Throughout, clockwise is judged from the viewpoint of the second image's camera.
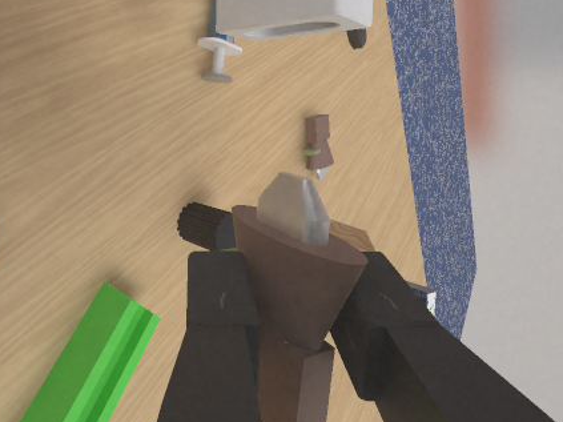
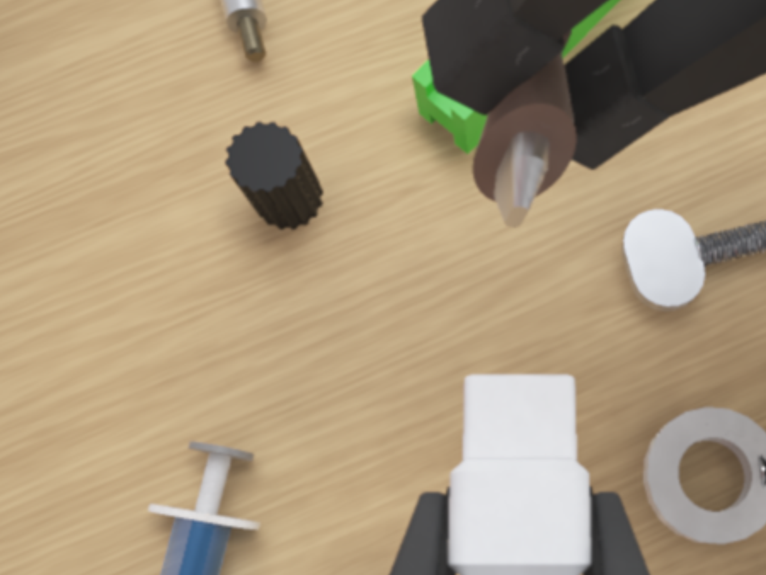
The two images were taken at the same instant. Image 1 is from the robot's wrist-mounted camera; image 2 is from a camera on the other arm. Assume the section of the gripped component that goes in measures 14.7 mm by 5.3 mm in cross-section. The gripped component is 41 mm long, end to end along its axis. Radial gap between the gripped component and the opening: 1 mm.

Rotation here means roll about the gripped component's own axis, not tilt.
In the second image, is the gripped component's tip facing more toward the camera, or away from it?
Toward
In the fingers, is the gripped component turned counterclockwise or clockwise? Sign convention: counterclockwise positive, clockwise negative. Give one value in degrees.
31.3
